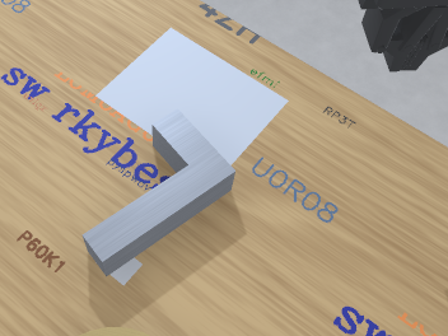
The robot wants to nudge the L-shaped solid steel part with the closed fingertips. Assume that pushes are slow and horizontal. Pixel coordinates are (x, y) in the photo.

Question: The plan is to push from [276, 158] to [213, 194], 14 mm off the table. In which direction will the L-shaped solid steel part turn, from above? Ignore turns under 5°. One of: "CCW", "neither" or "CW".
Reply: CW
